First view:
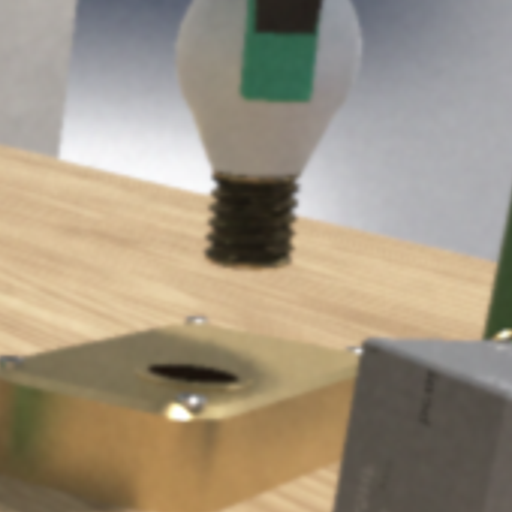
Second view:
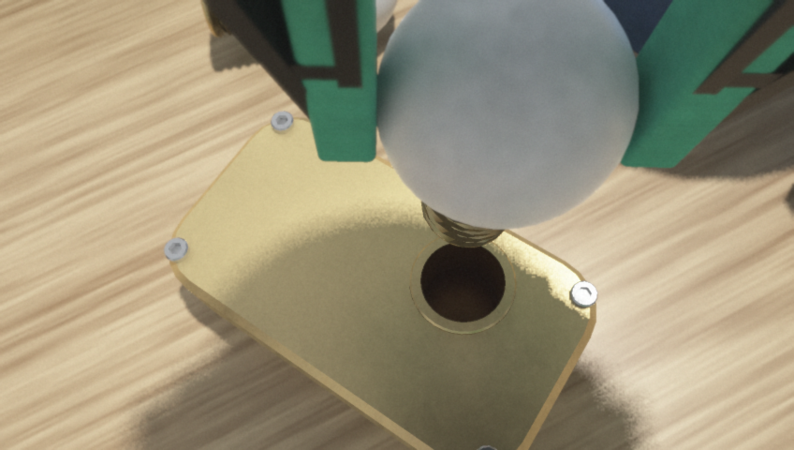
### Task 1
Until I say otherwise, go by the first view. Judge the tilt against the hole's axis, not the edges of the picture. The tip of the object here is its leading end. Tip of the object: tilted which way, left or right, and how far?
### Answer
3° to the right

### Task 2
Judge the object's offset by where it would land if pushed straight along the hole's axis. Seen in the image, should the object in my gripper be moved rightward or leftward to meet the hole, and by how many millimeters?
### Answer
Leftward, 7.1 mm

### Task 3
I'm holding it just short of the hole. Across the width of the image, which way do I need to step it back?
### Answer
To the left.

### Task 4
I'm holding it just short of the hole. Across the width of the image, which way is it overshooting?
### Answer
To the right.

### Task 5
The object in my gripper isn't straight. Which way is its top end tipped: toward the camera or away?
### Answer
Toward the camera.

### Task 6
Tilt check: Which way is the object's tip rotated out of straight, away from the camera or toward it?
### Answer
The tip is rotated 5° away from the camera.

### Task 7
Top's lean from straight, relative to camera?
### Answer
5° toward the camera.
